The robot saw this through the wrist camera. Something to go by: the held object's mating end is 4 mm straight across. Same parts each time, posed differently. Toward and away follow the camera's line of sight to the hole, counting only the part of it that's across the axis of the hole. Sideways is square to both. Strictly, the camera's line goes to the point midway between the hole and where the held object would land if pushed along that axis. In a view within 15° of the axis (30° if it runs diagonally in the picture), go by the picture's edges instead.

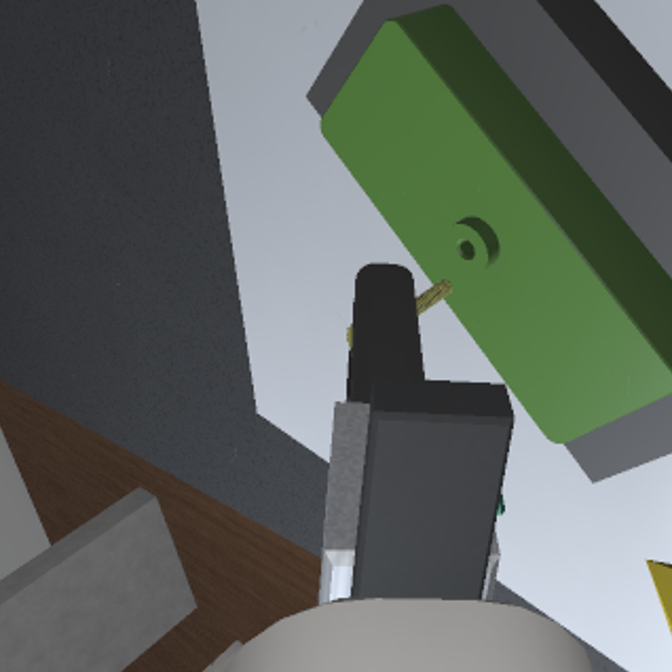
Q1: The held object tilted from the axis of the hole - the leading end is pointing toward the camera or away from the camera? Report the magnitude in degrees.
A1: 0.0 deg
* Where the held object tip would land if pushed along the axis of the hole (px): (467, 272)
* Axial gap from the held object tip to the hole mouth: 8.3 mm

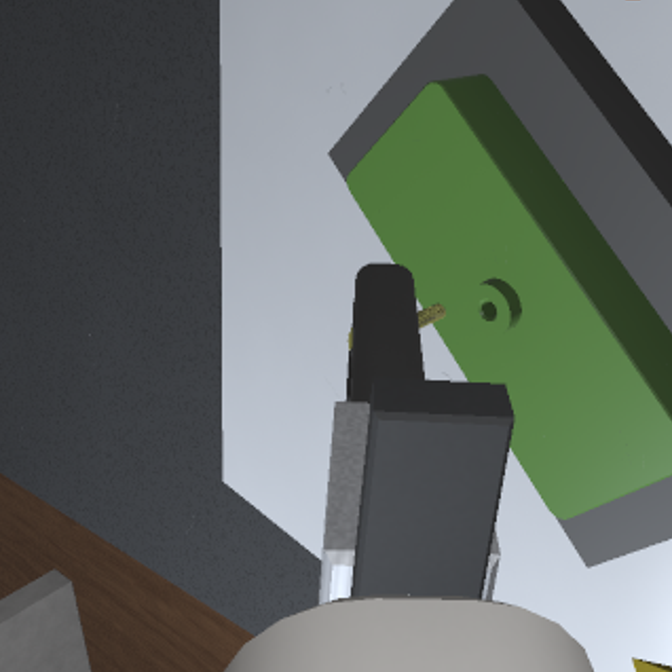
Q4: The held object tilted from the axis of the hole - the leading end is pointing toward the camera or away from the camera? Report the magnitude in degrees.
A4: Away, 7.2 deg
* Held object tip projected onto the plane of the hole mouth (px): (461, 299)
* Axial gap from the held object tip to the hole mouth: 9.2 mm

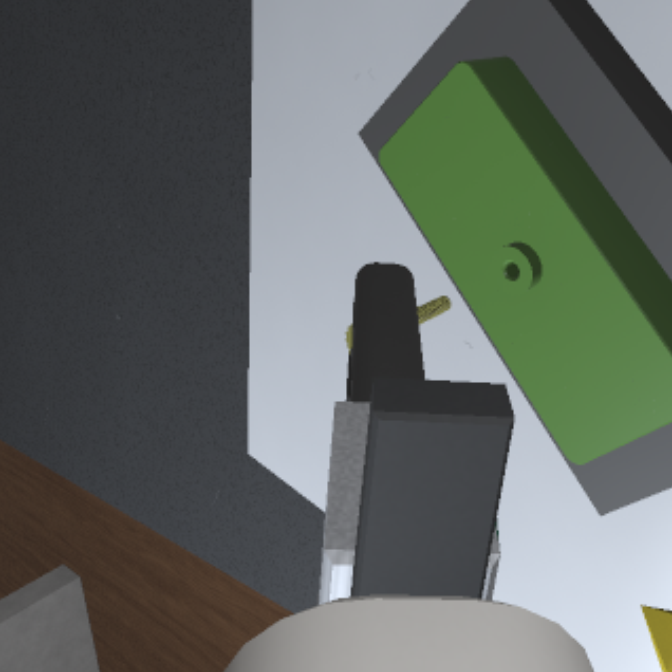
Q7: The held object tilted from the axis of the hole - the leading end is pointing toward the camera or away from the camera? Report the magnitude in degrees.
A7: 0.0 deg
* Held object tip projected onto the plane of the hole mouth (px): (511, 270)
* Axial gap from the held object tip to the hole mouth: 28.6 mm

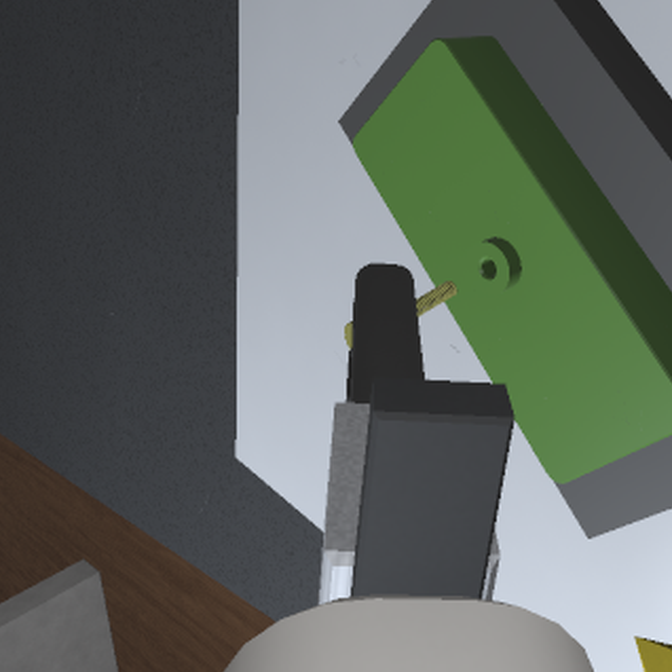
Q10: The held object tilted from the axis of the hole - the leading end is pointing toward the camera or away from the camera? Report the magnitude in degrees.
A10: Toward, 9.0 deg
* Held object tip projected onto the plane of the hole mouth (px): (480, 275)
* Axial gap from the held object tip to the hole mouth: 11.1 mm

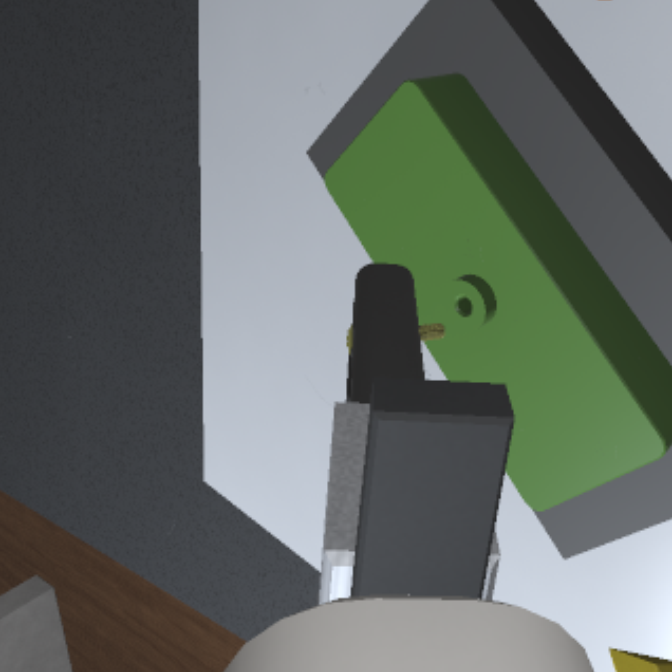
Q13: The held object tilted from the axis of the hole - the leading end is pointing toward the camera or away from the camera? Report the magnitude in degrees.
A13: Away, 11.2 deg
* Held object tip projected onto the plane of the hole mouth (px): (459, 319)
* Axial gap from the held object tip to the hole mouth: 8.4 mm

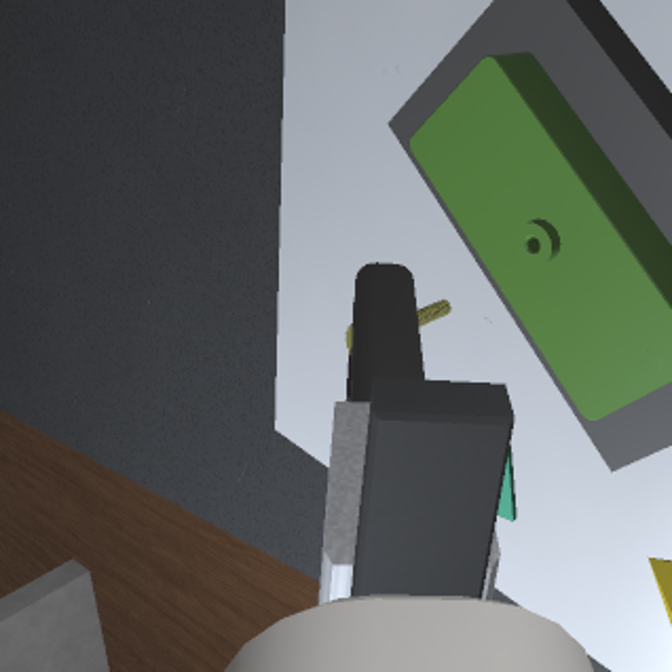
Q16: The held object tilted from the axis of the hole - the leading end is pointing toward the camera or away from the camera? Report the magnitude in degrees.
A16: Away, 1.6 deg
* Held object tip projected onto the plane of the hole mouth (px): (555, 253)
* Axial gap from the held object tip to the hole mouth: 52.1 mm

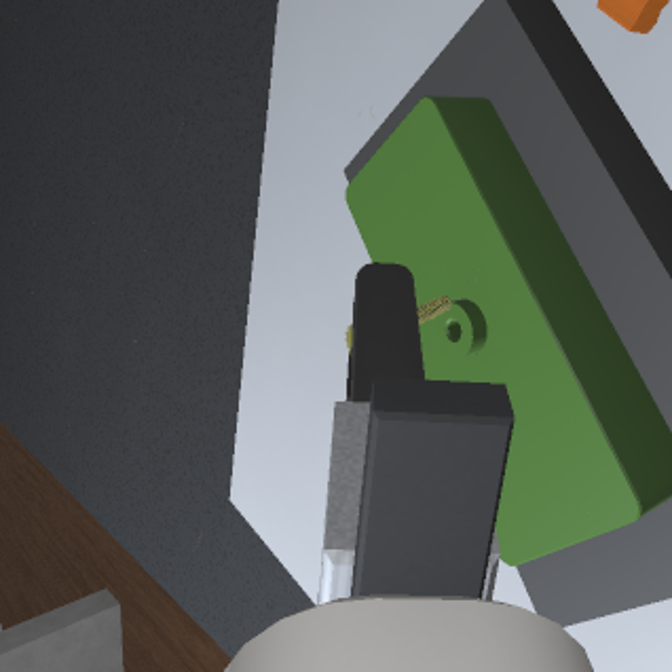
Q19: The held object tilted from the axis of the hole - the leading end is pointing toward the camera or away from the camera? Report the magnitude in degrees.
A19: Away, 4.6 deg
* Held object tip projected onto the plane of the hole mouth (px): (447, 302)
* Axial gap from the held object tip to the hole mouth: 0.5 mm

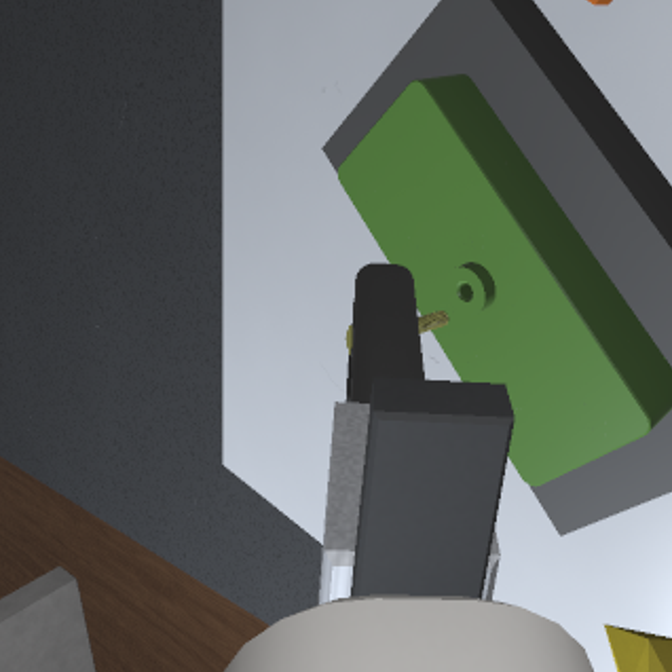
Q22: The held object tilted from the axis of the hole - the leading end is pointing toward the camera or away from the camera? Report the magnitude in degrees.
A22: Away, 6.2 deg
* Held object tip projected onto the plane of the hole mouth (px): (486, 295)
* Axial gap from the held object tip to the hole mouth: 18.4 mm
